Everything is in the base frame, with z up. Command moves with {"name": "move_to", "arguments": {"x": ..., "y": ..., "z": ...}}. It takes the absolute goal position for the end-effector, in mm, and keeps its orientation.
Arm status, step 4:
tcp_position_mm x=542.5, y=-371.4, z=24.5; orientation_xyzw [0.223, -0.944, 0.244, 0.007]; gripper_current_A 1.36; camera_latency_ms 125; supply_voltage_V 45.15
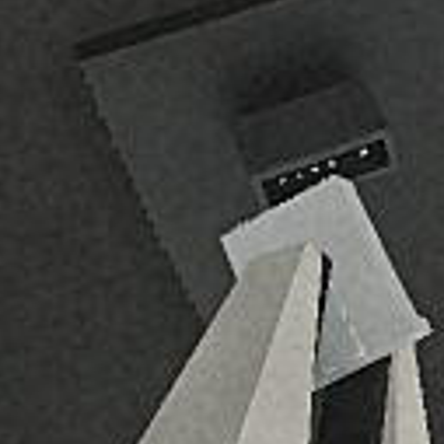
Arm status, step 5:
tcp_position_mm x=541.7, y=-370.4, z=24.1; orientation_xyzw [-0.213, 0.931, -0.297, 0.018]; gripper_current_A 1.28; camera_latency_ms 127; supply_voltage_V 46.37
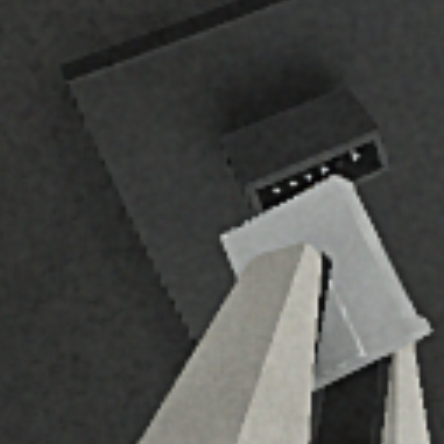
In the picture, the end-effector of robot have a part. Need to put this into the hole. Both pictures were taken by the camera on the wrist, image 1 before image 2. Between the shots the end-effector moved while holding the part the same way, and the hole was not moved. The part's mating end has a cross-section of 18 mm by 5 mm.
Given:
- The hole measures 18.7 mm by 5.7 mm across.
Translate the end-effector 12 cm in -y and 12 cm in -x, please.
{"name": "move_to", "arguments": {"x": 421.7, "y": -490.4, "z": 24.1}}
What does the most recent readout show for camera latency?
127 ms
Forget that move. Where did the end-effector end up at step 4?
x=542.5, y=-371.4, z=24.5
